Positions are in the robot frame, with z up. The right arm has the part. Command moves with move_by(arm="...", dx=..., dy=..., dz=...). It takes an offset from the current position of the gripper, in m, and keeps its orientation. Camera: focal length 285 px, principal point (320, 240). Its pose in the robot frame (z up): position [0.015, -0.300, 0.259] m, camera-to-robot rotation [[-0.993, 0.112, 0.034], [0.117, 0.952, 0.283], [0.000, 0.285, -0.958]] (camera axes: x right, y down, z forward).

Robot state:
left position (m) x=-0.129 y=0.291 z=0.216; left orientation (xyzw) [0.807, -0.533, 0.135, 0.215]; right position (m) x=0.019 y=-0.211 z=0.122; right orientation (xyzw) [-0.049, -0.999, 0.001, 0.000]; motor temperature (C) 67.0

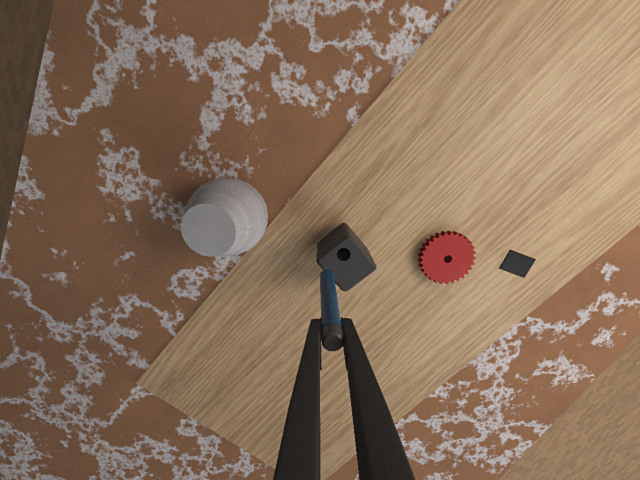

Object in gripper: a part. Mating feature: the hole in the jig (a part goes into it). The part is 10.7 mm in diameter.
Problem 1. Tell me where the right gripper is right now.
x=0.019 y=-0.211 z=0.122
